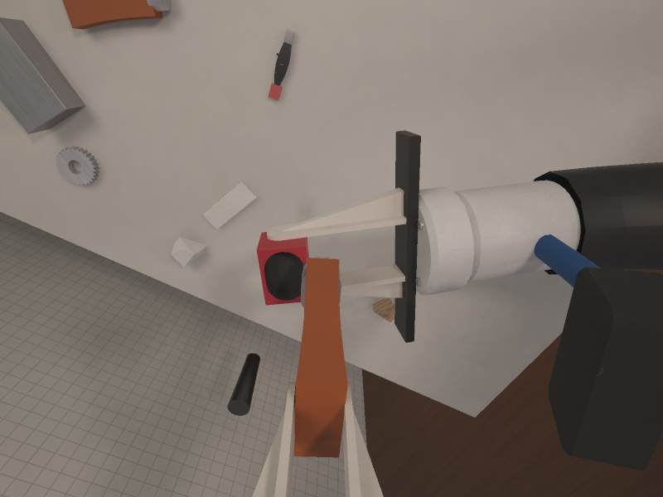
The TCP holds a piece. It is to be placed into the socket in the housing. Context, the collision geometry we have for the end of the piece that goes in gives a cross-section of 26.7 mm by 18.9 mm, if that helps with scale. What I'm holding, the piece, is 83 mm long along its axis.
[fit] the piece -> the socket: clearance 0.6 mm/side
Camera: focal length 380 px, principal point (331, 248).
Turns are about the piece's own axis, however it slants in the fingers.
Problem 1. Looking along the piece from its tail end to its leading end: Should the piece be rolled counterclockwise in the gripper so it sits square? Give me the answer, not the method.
Yes
